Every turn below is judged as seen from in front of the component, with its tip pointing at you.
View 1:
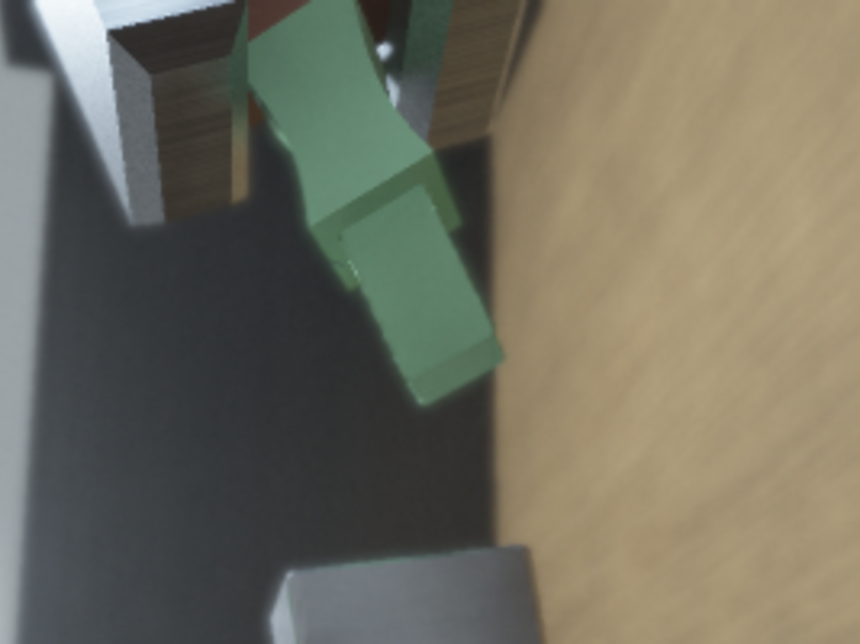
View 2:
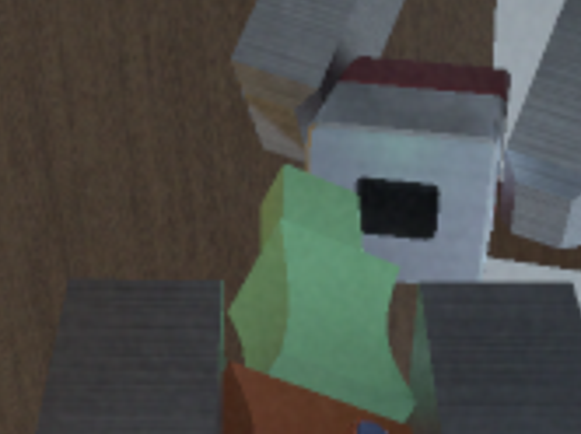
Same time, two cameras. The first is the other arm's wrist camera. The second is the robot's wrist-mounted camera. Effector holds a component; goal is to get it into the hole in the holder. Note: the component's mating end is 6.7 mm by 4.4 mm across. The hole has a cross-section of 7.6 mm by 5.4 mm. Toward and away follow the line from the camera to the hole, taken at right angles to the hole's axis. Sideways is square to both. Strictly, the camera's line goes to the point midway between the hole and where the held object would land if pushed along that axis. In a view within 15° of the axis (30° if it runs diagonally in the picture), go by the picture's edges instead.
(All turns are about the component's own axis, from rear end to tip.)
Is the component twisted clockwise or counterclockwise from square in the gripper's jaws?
counterclockwise
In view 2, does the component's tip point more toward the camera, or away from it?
away
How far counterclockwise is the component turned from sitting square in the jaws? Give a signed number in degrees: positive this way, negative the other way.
25
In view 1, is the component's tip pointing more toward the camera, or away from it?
toward
